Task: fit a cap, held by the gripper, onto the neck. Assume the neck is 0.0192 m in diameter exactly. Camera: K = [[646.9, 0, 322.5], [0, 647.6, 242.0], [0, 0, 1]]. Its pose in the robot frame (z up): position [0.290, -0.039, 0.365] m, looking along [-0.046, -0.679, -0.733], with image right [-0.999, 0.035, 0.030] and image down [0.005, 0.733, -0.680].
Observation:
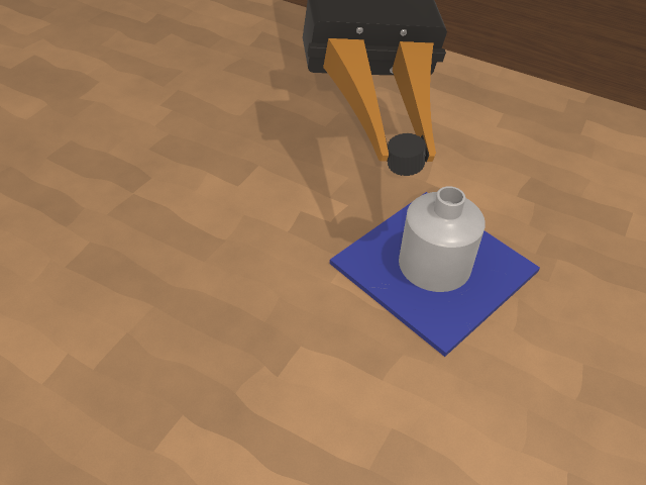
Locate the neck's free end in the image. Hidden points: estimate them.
(451, 195)
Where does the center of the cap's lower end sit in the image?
(406, 163)
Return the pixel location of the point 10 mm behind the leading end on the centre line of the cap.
(406, 152)
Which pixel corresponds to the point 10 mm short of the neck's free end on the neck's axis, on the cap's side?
(453, 184)
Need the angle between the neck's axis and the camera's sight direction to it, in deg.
48
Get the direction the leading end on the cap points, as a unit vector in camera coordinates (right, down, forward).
[0.10, 0.66, 0.74]
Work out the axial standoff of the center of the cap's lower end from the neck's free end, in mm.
7.6
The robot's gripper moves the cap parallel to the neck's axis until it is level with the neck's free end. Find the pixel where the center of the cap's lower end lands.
(404, 171)
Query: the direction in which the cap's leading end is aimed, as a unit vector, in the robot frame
[-0.13, -0.02, -0.99]
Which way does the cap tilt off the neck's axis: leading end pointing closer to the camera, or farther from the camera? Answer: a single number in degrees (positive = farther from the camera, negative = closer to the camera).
3
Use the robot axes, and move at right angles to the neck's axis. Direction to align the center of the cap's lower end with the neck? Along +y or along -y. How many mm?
24.0 mm +y
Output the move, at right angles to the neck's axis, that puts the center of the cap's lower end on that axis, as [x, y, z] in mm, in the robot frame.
[-28.2, 24.0, 0.0]
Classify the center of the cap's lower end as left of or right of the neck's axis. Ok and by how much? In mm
33.6 mm left
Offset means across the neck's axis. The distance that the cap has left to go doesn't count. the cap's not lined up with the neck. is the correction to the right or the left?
to the right
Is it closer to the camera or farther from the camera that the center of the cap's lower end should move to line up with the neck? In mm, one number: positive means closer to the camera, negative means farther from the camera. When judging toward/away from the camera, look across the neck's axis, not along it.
15.5
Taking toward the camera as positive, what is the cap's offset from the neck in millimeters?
-15.5 mm
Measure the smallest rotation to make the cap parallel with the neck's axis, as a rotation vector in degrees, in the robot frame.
[1, -7, 0]
